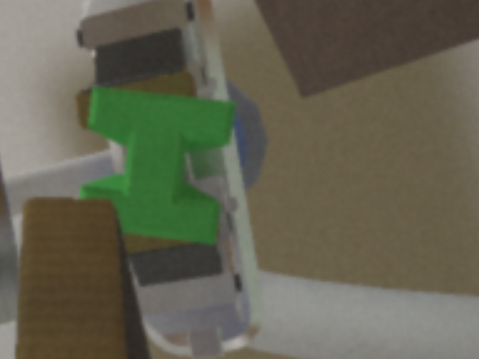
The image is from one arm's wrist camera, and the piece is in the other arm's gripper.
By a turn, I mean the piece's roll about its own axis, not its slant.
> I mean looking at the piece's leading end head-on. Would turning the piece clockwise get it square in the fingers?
no
